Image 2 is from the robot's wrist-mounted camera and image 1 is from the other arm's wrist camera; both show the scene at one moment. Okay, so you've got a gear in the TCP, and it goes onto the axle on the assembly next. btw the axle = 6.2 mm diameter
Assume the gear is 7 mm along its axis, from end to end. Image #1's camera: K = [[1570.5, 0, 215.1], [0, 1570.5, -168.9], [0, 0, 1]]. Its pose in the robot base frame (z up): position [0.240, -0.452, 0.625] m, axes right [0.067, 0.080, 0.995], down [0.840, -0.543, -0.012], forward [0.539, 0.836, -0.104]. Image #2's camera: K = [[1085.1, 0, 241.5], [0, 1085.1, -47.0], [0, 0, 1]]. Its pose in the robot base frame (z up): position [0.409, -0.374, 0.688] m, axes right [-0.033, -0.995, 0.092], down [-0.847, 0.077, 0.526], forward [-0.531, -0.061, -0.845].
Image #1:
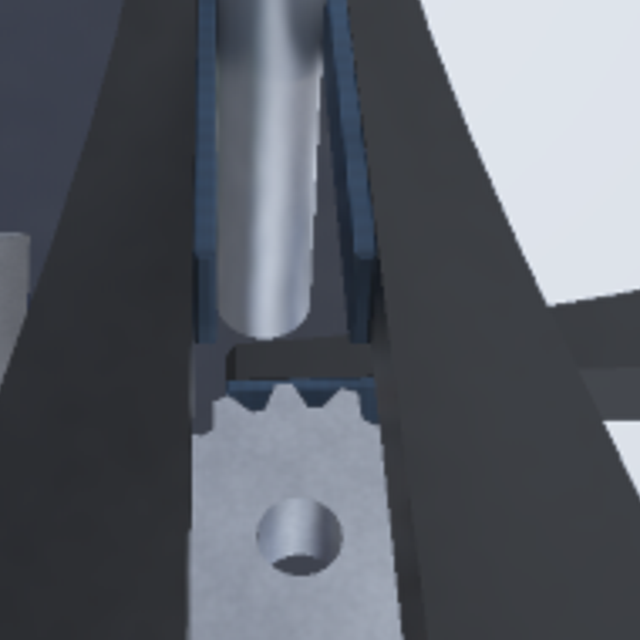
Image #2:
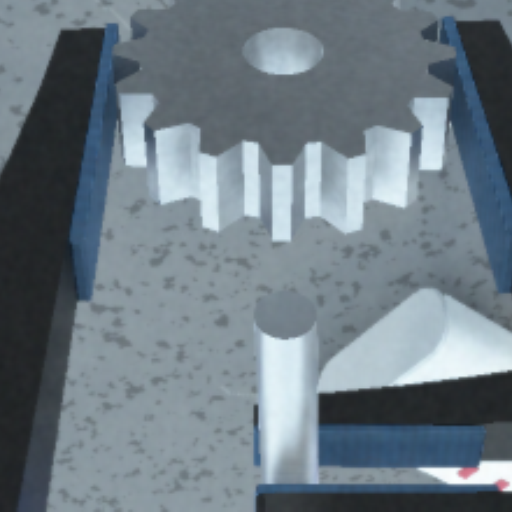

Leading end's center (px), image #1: (299, 536)
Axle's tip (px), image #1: (263, 300)
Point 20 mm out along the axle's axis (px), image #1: (258, 485)
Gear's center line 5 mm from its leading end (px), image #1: (300, 576)
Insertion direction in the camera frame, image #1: [0.00, -0.84, -0.54]
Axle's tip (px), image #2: (285, 314)
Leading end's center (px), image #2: (283, 120)
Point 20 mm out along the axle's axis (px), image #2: (280, 152)
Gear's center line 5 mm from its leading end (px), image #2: (283, 72)
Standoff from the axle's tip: 25.9 mm
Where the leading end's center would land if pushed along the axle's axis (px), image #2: (288, 339)
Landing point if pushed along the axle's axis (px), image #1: (311, 302)
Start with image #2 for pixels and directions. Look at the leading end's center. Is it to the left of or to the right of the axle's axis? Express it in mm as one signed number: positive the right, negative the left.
0.3
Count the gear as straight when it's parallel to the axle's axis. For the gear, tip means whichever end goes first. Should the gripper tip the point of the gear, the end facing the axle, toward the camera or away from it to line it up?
Toward the camera
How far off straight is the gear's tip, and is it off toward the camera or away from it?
2°, away from the camera
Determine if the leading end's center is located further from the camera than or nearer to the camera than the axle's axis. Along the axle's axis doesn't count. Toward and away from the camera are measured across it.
Nearer
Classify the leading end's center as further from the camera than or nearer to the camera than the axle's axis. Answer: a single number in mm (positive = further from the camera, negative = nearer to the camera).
-3.2
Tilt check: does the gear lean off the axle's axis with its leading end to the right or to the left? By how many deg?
Left, 1 degree
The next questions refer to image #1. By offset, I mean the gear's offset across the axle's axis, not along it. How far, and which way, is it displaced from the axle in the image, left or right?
3.2 mm right
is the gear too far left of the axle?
no
